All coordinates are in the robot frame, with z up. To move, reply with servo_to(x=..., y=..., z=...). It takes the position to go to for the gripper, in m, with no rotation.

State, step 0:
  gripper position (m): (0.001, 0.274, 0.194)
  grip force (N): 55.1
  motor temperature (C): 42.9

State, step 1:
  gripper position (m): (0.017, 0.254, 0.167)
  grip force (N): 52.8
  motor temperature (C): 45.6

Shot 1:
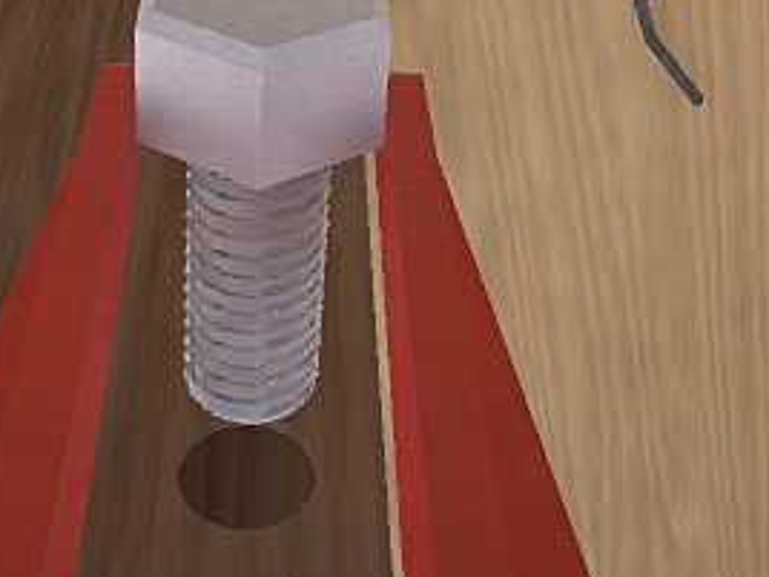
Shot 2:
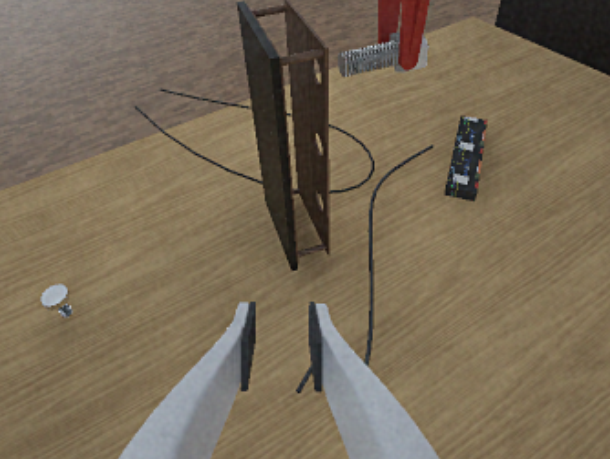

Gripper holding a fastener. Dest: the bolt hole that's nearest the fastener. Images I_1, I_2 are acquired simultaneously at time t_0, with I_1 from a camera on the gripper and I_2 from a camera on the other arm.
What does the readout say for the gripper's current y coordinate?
0.254
